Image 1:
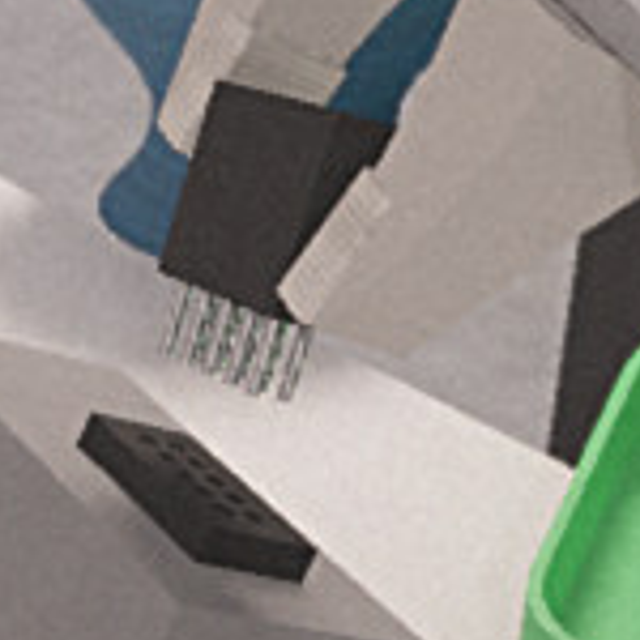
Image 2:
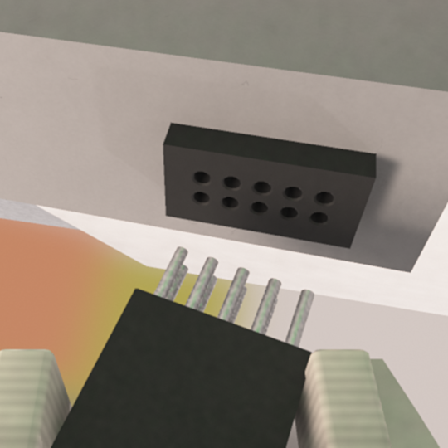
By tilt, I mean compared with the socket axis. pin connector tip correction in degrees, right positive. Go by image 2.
-9.5

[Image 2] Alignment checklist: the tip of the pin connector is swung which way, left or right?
right

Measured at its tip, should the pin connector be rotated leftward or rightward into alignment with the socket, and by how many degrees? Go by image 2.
Leftward, 9.5°

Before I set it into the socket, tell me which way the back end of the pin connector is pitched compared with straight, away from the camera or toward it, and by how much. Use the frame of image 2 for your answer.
Away from the camera by 2.8°

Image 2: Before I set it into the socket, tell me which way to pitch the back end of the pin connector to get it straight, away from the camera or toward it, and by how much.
Toward the camera by 2.8°

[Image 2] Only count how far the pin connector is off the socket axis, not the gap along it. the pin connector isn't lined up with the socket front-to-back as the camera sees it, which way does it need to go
forward, toward the camera

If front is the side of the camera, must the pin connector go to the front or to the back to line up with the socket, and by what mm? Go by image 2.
To the front, 3.8 mm.

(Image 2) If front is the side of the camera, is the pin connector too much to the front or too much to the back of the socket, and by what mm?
Too much to the back, 3.8 mm.
